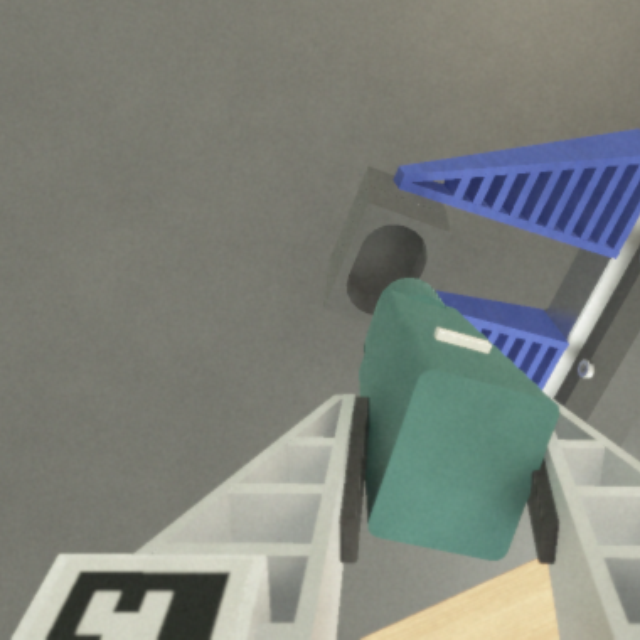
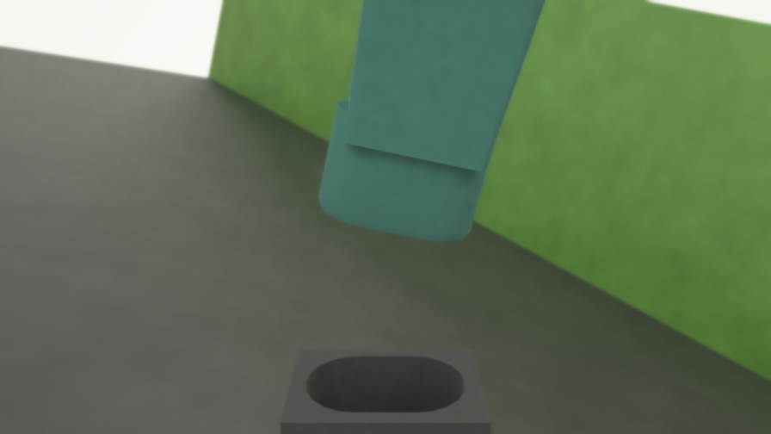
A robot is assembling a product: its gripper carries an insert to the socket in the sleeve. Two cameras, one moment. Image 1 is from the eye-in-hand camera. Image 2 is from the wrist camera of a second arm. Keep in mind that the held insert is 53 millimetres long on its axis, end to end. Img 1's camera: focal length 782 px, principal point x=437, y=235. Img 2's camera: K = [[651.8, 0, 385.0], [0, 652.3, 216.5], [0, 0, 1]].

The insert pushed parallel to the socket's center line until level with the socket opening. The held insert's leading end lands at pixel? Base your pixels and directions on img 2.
x=392, y=389
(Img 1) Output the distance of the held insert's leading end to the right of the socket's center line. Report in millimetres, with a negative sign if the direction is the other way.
2.0
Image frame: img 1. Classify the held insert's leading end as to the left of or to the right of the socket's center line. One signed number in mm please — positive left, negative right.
-2.0
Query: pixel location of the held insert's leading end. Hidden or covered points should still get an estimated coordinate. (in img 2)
x=393, y=218
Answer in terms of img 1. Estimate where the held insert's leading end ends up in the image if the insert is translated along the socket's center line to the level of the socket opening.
x=396, y=269
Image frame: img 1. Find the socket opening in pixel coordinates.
x=386, y=271
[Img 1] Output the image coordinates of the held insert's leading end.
x=401, y=326
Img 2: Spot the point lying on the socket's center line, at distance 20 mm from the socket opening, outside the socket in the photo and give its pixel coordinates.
x=385, y=242
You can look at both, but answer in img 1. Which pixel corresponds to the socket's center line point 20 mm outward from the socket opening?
x=389, y=317
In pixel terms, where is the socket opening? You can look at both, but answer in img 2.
x=385, y=382
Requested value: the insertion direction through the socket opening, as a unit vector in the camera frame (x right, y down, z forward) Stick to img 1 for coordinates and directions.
[-0.09, -0.39, 0.92]
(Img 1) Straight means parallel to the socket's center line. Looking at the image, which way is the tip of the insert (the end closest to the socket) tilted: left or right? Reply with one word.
left
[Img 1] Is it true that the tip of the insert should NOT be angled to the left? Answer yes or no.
yes
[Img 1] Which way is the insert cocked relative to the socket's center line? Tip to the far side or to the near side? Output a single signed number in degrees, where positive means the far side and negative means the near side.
11
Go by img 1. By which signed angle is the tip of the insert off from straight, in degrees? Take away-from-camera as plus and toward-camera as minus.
+11°
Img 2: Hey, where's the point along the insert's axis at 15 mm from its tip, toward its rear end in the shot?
x=422, y=97
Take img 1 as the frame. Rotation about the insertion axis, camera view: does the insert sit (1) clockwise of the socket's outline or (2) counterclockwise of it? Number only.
2
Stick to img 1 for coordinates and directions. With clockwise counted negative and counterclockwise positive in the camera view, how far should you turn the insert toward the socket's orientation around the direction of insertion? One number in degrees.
-3°
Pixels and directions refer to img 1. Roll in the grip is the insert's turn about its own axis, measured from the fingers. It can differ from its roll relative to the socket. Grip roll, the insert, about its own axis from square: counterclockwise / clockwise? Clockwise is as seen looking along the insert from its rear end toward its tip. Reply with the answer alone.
clockwise
